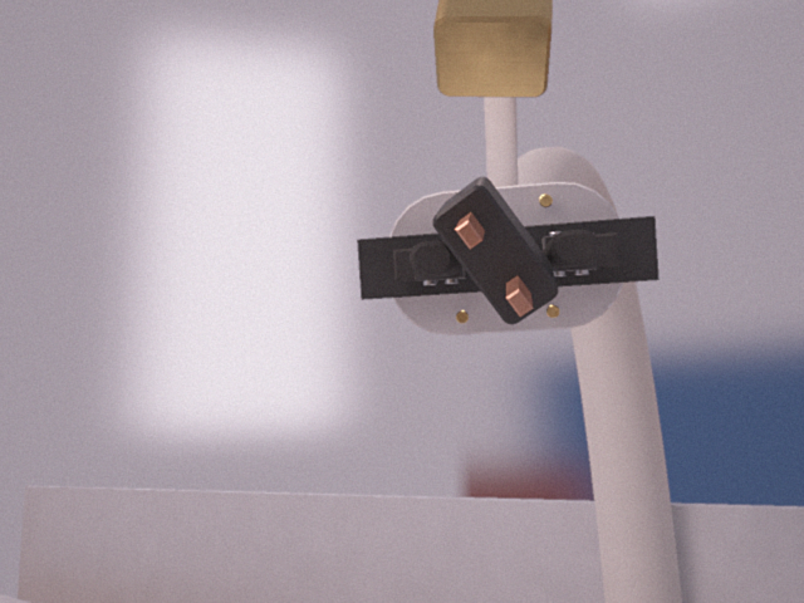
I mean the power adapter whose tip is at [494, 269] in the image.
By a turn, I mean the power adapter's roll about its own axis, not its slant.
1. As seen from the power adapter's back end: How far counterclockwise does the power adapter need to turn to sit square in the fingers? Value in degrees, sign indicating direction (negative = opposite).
32
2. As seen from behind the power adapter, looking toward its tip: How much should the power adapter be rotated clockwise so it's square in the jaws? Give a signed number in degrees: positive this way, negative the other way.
-32
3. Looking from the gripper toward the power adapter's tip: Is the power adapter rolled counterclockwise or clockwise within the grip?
clockwise
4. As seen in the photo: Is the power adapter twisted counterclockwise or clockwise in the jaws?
counterclockwise
